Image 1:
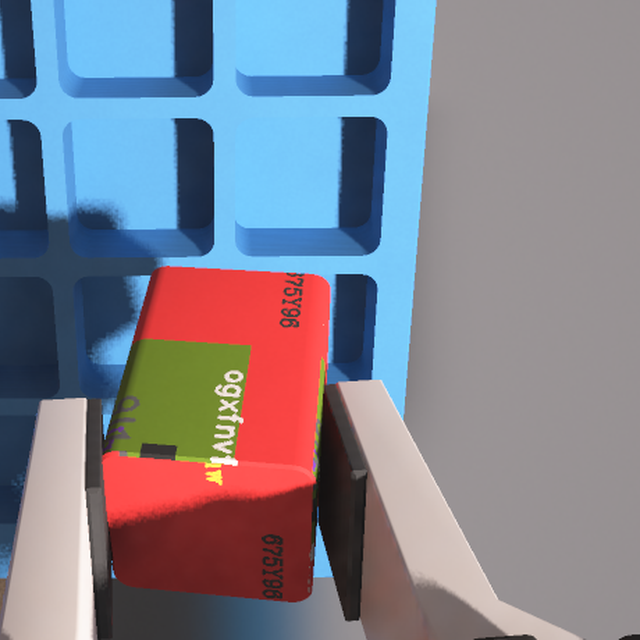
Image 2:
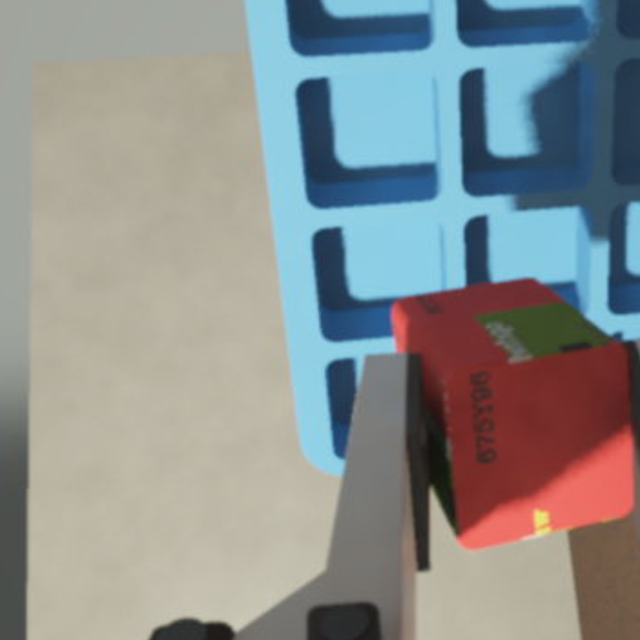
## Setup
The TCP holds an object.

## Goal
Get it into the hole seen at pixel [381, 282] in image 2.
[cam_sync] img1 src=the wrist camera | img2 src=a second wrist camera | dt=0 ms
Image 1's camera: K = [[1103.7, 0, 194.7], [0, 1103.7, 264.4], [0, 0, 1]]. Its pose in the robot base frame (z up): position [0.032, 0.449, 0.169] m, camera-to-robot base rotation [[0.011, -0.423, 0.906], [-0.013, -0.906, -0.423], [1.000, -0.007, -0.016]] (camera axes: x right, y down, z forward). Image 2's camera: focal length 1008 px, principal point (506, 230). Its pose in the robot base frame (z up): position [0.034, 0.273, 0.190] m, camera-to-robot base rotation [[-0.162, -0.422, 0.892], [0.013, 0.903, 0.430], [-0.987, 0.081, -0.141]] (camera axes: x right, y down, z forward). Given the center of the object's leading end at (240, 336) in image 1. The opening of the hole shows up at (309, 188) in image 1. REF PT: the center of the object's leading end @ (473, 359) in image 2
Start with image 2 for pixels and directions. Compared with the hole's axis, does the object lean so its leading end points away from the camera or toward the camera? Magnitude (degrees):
Away, 12°
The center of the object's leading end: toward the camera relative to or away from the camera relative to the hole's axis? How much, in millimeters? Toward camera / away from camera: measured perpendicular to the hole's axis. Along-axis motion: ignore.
Toward, 5.6 mm
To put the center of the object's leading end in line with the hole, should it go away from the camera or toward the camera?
Away
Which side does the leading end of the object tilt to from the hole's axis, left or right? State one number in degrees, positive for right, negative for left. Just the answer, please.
-9
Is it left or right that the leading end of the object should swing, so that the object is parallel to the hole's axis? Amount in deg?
Right, 9°
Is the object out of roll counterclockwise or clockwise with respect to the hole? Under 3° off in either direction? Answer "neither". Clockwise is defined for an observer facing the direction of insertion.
neither
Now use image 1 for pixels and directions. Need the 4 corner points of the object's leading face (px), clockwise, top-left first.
(149, 263), (331, 273), (325, 405), (160, 393)
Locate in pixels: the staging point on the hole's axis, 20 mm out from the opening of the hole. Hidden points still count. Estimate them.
(319, 231)
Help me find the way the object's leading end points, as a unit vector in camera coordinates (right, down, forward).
[0.14, -0.61, 0.78]
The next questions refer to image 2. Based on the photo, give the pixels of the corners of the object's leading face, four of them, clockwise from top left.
(389, 297), (541, 273), (551, 417), (405, 446)
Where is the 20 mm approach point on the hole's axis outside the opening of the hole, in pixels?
(386, 330)
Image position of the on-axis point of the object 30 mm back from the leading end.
(527, 426)
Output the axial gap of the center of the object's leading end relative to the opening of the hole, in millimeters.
44.2 mm
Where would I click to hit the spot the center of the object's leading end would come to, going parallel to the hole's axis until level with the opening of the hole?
(445, 246)
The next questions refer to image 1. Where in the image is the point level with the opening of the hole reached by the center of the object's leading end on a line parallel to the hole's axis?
(234, 224)
